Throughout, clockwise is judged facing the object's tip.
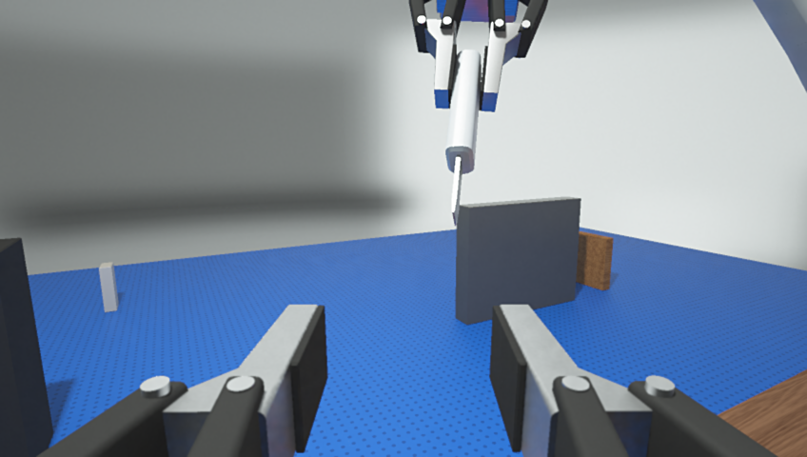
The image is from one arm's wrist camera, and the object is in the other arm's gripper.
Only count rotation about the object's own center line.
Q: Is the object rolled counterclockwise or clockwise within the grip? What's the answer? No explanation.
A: Counterclockwise
